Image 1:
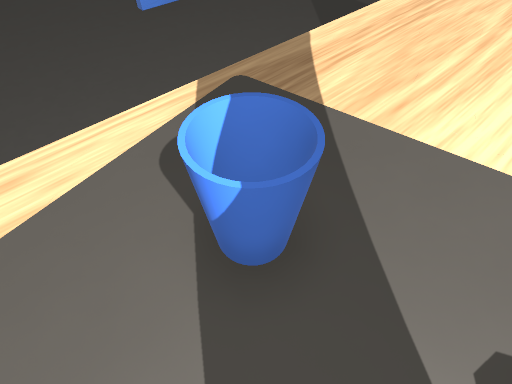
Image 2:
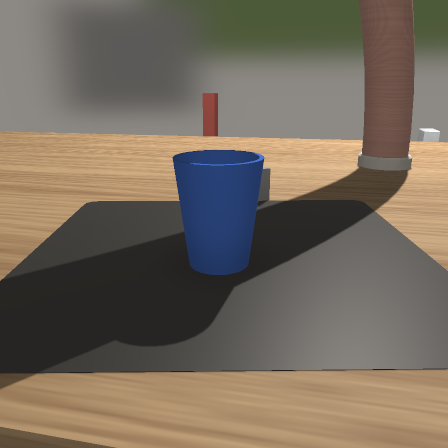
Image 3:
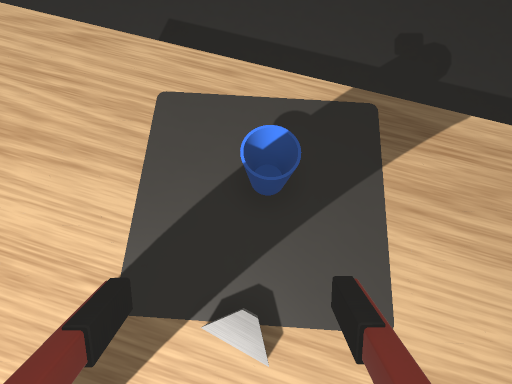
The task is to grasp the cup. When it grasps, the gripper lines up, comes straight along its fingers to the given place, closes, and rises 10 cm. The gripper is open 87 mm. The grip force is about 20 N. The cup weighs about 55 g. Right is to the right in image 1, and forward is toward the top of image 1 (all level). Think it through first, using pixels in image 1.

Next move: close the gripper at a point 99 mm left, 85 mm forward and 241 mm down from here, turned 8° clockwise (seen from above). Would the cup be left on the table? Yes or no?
Open fingertips: [231, 298] and [317, 201]
Their height above the table: 16 mm
Way in: clear.
The fingers overlap it by 18 mm from their tips.
They only catch its edge, so the first finger pushes it aside.
Answer: Yes
